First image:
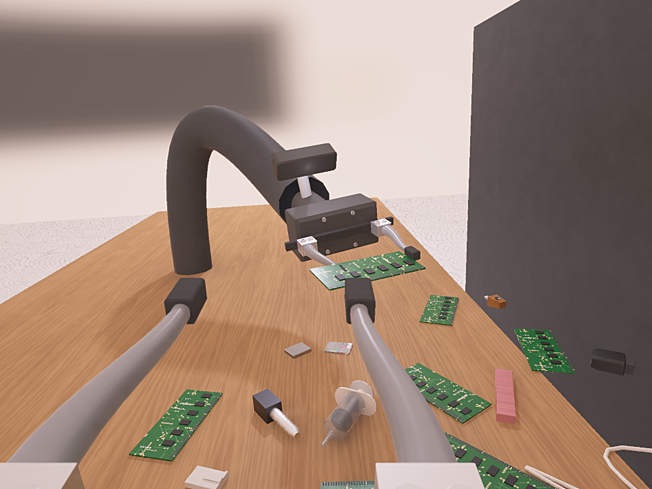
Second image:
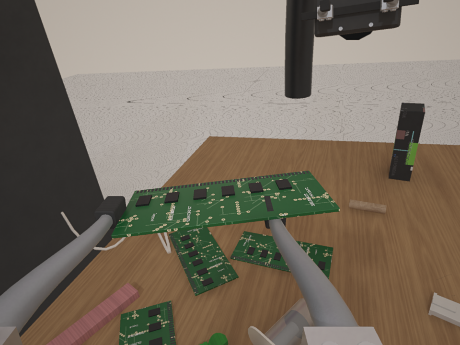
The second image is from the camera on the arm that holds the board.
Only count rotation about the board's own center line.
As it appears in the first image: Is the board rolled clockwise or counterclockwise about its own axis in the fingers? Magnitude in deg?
5.7° clockwise
